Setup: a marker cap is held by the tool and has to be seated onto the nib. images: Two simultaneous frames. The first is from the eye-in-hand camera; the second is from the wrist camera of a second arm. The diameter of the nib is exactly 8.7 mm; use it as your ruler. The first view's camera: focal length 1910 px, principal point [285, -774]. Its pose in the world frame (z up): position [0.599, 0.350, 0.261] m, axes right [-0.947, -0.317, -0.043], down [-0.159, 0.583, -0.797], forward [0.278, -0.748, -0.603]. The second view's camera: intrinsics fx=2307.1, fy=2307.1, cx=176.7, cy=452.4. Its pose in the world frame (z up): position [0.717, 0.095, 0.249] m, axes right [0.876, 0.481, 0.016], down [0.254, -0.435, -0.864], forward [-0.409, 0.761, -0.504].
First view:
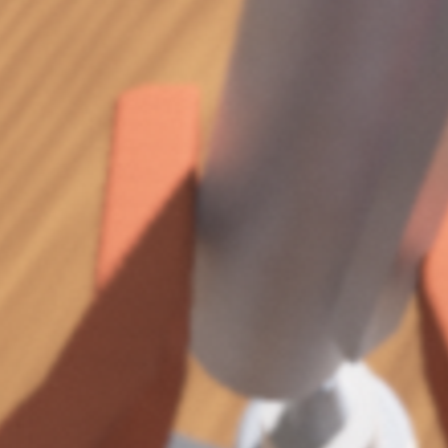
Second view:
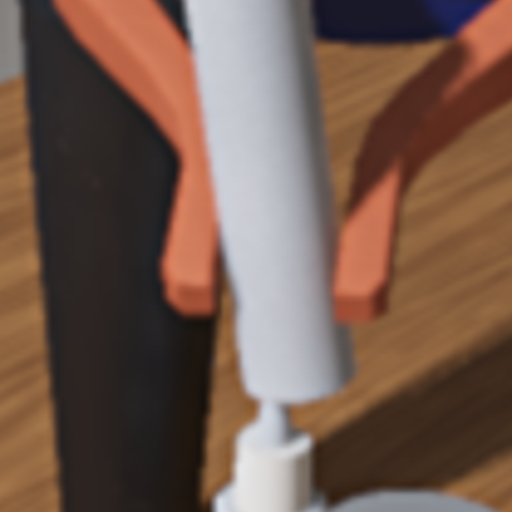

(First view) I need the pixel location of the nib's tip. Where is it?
[317, 371]
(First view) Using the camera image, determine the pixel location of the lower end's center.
[268, 300]
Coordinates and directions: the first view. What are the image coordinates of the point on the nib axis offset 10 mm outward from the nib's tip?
[311, 301]
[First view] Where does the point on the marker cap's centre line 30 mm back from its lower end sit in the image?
[337, 76]
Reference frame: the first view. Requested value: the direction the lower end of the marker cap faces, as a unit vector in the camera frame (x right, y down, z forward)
[-0.13, 0.77, 0.63]
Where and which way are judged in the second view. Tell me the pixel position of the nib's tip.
[276, 397]
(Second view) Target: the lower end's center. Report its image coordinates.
[301, 379]
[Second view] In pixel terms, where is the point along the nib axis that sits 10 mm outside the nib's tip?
[279, 317]
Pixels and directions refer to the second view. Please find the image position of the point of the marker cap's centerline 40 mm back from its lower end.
[251, 26]
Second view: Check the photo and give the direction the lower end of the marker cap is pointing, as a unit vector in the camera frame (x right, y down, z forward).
[0.15, 0.88, 0.44]
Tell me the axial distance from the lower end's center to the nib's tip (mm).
4.0 mm
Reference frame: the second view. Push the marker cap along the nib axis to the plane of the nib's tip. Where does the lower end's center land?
[299, 411]
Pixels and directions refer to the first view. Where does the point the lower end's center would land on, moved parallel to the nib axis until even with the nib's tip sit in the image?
[271, 328]
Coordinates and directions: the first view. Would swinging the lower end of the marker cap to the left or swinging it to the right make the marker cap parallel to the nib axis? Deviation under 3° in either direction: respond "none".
Right
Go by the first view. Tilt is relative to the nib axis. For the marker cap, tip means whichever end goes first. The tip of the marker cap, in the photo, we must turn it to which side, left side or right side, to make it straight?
right
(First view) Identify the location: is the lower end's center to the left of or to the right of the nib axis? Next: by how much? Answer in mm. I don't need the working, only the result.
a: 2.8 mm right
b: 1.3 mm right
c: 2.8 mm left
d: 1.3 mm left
c
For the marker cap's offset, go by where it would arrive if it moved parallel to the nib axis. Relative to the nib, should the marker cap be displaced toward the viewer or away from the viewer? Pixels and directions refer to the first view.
Toward the viewer
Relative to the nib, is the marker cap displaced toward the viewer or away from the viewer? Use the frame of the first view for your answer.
Away from the viewer
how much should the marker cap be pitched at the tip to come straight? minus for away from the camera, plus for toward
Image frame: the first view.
+3°
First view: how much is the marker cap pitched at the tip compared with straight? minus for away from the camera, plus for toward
-3°
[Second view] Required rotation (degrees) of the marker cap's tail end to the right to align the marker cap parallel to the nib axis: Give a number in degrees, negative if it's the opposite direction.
10
